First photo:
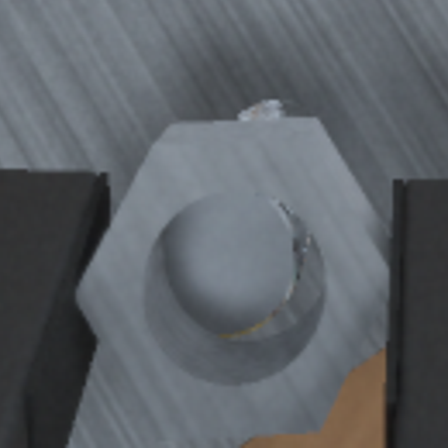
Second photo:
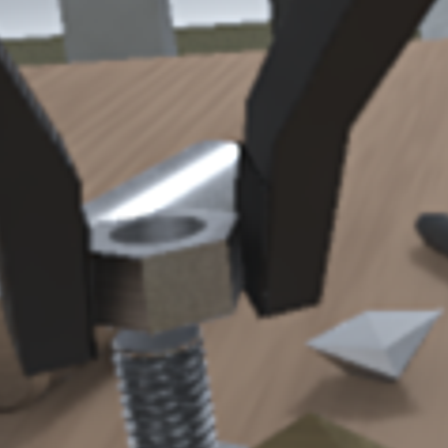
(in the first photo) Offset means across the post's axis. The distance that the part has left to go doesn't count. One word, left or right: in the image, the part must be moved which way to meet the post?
left
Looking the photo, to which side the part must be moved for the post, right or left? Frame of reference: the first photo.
Left
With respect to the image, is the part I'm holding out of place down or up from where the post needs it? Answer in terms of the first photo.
up
